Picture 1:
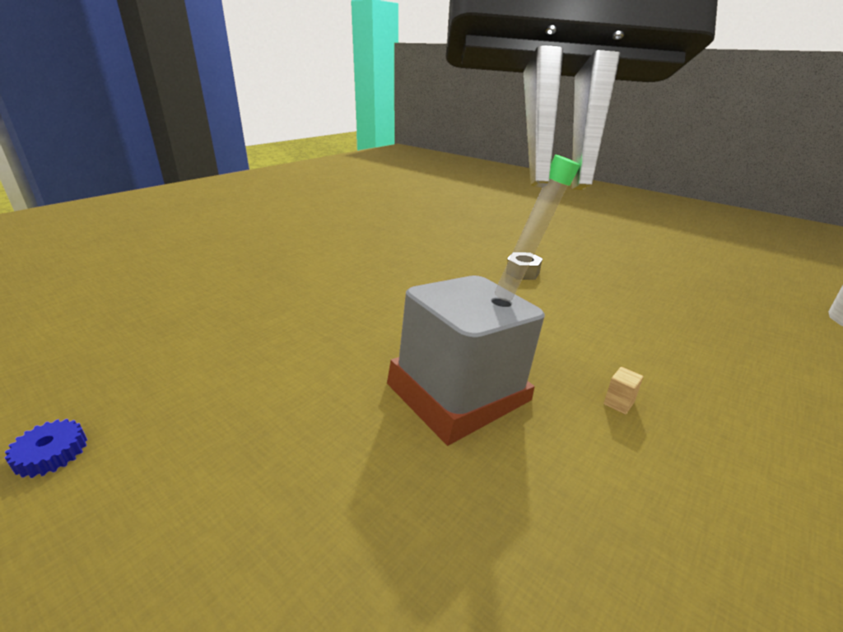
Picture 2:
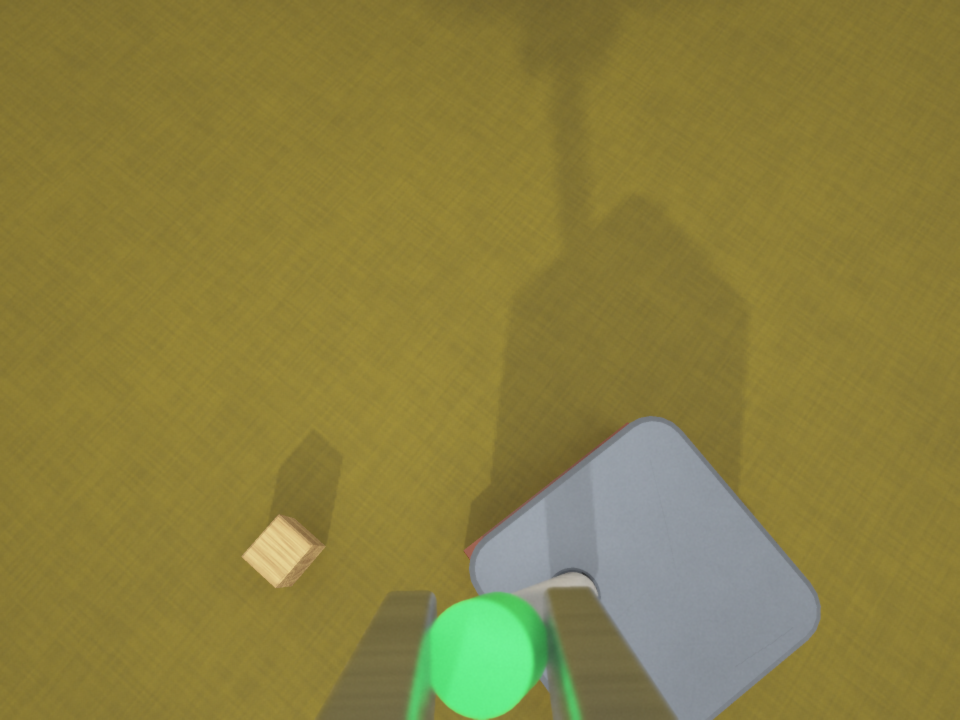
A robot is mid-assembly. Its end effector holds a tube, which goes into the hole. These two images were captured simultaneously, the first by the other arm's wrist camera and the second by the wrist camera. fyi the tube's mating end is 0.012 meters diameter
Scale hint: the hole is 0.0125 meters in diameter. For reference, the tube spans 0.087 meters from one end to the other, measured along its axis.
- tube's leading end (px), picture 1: (502,296)
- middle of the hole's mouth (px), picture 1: (501,302)
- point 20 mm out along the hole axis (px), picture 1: (507,272)
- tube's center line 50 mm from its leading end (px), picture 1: (537,223)
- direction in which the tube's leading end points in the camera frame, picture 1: [-0.32, 0.84, 0.44]
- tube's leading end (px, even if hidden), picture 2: (574,597)
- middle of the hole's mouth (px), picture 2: (573,596)
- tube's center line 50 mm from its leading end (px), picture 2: (534,622)
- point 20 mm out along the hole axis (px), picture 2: (579,605)
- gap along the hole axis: 4 mm
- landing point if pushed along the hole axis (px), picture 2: (572,595)
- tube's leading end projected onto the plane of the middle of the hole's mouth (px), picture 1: (501,302)
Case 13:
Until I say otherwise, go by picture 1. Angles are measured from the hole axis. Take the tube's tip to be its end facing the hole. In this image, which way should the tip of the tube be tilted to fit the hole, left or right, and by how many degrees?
Right, 12 degrees
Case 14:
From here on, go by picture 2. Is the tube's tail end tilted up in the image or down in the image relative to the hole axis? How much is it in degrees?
up, 1°
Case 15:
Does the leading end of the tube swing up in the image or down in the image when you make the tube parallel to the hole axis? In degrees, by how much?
up, 1°
